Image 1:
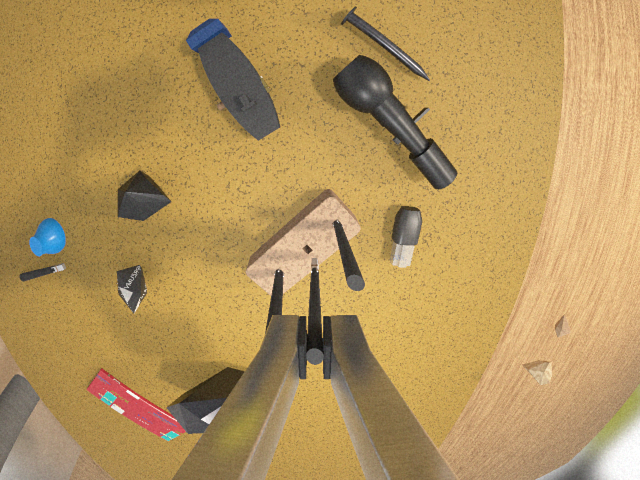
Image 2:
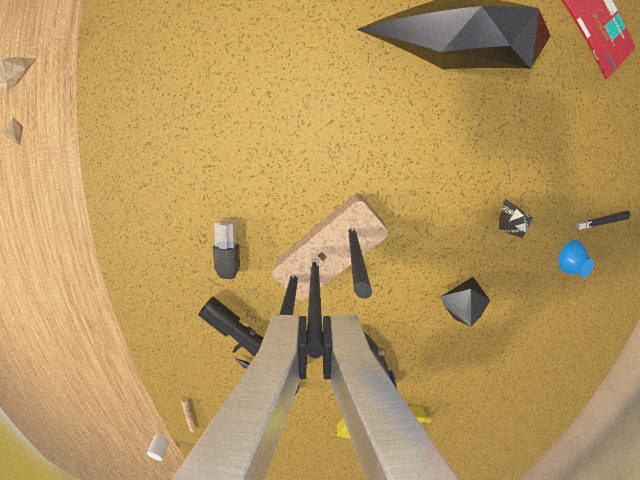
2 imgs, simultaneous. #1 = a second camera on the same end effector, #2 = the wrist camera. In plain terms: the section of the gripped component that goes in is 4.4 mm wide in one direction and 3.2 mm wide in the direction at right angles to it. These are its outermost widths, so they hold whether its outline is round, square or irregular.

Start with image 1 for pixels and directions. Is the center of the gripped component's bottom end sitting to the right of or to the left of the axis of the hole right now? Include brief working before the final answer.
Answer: Leading end at [314, 261], hole at [307, 249]
Gap along the axis ≈ 7.2 mm
Pushed straight in, it lands at [314, 255]
Its miss has a component of 6.3 px to the right
Scale that way ≈ 1.85 px/mm
Offset = 6.3 / 1.85 = 3.4 mm
Answer: Right
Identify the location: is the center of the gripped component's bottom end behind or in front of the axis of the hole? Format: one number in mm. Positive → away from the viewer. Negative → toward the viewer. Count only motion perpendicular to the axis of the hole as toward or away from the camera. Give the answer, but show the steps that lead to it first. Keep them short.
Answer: Image 1: leading end at [314, 261], hole at [307, 249]
Image 2: leading end at [314, 255], hole at [322, 256]
Let g be the gap along the axis, d the offset away from image 1's camera, and s the offset to the right in image 1
s ≈ 3.4 mm
In image 1 it looks 6.5 mm out along the axis: 0.43 g + 0.9 d - 0.02 s = 6.5
In image 2 it looks -0.1 mm out along the axis: 0.43 g - 0.9 d + 0.1 s = -0.1
Solving: g = 7.1 mm, d = 3.9 mm
Answer: 3.9
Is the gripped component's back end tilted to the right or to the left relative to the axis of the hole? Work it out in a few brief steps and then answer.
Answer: Leading end at [314, 261]
50 mm back along its center line: [314, 321]
If it were straight, that would be at [320, 322]
The difference has a component of 6.0 px to the left
At about 2.63 px/mm, that's 6.0 / 2.63 = 2.3 mm
Its back end leans asin(2.3 / 50) = 3° that way, so its leading end points to the right
Answer: Left
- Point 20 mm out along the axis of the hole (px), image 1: [308, 267]
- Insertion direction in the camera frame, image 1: [-0.06, -0.40, 0.91]
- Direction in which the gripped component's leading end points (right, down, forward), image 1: [-0.01, -0.39, 0.92]
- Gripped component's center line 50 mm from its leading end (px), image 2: [314, 314]
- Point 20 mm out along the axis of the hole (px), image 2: [321, 274]
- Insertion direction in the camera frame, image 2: [0.03, -0.38, 0.93]
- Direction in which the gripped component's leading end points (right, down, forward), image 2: [-0.01, -0.39, 0.92]
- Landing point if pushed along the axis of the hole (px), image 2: [315, 250]
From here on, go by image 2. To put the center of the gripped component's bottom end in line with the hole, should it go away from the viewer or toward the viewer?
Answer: Away
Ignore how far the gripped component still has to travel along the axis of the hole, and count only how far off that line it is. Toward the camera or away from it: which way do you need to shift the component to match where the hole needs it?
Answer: Away
